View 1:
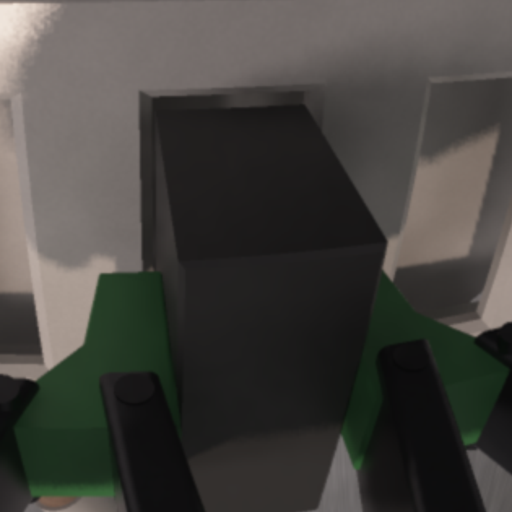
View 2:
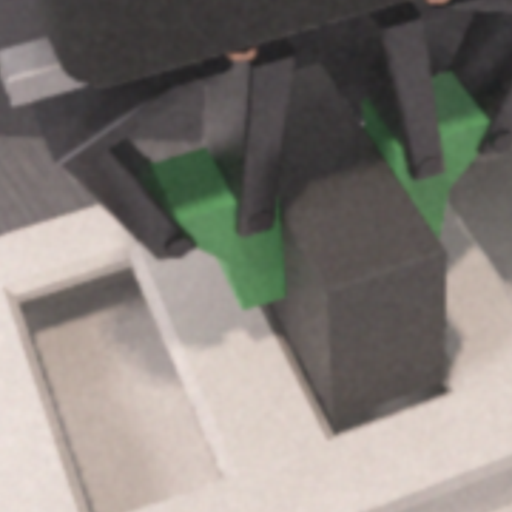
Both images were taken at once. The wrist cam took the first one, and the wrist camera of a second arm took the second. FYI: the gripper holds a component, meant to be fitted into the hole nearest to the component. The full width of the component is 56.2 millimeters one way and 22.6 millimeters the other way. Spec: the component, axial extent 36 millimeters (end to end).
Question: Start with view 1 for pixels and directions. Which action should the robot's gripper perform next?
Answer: It's lined up and straight, so guide it straight in.
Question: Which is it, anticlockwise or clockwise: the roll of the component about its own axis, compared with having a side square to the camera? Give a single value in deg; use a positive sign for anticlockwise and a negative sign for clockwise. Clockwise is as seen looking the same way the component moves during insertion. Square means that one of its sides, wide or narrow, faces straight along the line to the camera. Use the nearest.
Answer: -13.2
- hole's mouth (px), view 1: [226, 252]
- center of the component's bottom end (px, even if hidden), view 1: [223, 253]
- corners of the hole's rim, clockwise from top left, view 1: [152, 102], [313, 95], [280, 359], [155, 369]
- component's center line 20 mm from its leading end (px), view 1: [243, 335]
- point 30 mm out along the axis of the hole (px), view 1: [260, 384]
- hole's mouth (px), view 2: [333, 297]
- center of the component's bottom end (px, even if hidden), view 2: [330, 297]
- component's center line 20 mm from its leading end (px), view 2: [326, 227]
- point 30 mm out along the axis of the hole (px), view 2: [327, 190]
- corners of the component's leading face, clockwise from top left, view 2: [233, 222], [326, 192], [439, 381], [335, 420]
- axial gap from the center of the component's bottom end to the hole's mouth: 0 mm
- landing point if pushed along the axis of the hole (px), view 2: [330, 298]
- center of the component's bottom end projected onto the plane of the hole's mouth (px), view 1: [223, 252]
